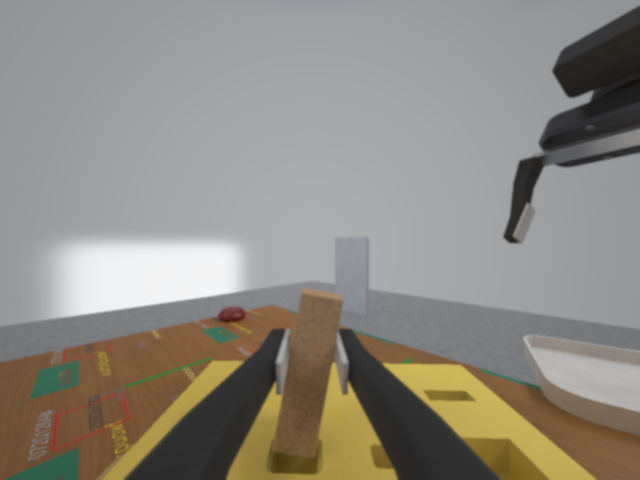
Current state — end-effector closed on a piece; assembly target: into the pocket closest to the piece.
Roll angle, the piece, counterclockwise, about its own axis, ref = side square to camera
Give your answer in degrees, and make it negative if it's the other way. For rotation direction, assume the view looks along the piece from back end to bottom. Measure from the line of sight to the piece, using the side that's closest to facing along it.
5
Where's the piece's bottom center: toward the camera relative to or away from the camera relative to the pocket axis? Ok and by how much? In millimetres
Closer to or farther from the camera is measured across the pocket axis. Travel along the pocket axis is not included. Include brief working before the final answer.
Bottom at [294, 441], pocket at [295, 453]
Gap along the axis ≈ 3.1 mm
Pushed straight in, it lands at [294, 447]
Its miss has a component of 5.8 px away from the camera
Scale that way ≈ 1.76 px/mm
Offset = 5.8 / 1.76 = 3.3 mm
Answer: 3.3 mm away
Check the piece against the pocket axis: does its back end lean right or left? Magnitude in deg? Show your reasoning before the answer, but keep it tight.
Bottom at [294, 441]
50 mm back along its center line: [312, 343]
If it were straight, that would be at [294, 341]
The difference has a component of 18.2 px right
At about 2.0 px/mm, that's 18.2 / 2.0 = 9.1 mm
Its back end leans asin(9.1 / 50) = 10° that way, so its bottom points left
Answer: 10° right
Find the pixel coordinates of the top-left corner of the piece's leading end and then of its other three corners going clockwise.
[276, 426], [314, 433], [315, 459], [271, 450]
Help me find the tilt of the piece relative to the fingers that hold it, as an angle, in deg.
90
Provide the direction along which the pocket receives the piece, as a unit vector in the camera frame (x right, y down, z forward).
[0.00, 1.00, 0.00]
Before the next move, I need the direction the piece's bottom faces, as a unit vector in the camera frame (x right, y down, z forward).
[-0.18, 0.98, 0.00]
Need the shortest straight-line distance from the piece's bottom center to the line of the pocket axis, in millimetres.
3.3
